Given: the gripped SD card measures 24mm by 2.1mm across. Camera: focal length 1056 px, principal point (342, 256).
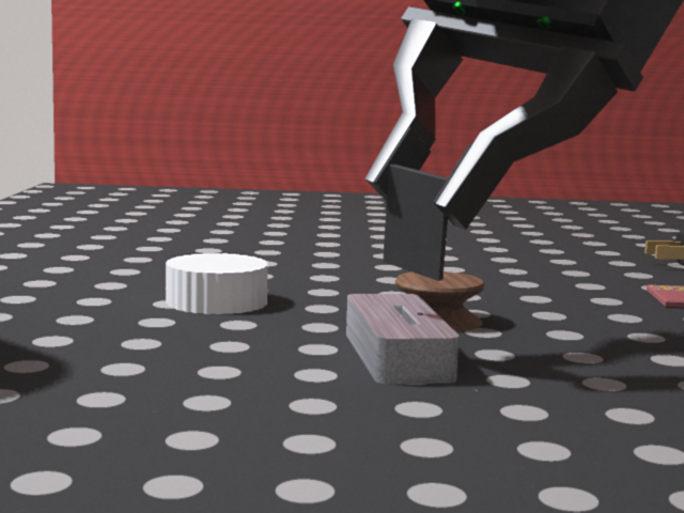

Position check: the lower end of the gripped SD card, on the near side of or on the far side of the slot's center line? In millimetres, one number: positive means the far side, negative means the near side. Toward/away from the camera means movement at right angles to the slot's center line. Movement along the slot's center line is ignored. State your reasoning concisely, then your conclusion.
Bottom at (412, 270), slot at (406, 314)
Gap along the axis ≈ 15.6 mm
Pushed straight in, it lands at (410, 319)
Its miss has a component of 4.2 px to the near side
Scale that way ≈ 0.73 px/mm
Offset = 4.2 / 0.73 = 5.8 mm
Answer: -5.8
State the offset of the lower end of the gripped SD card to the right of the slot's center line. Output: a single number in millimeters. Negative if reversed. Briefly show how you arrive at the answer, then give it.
Bottom at (412, 270), slot at (406, 314)
Gap along the axis ≈ 15.6 mm
Pushed straight in, it lands at (410, 319)
Its miss has a component of 4.0 px right
Scale that way ≈ 3.13 px/mm
Offset = 4.0 / 3.13 = 1.3 mm
Answer: 1.3
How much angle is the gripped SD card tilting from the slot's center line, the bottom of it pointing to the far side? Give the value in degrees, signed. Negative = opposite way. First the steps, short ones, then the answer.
If it were straight, the gripped SD card would be seen about 79° from end-on
It's seen about 73° from end-on
Its rear end leans 79 - 73 = 6° to the near side, so its bottom points to the far side
Answer: 6
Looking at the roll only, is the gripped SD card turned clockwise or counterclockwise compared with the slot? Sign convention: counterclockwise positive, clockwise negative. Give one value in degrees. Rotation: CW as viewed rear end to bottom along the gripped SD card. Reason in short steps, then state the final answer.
Across its bottom, its midline runs from (385, 261) to (440, 280)
Matched to the slot, that would run from (404, 259) to (420, 283)
So it's rolled about 34° counterclockwise
Answer: 34
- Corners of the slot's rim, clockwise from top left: (394, 306), (401, 306), (418, 324), (410, 324)
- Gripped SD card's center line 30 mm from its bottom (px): (418, 177)
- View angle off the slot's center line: 77 degrees
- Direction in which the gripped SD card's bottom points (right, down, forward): [-0.05, 0.96, 0.29]
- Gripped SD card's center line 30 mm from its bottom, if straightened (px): (416, 175)
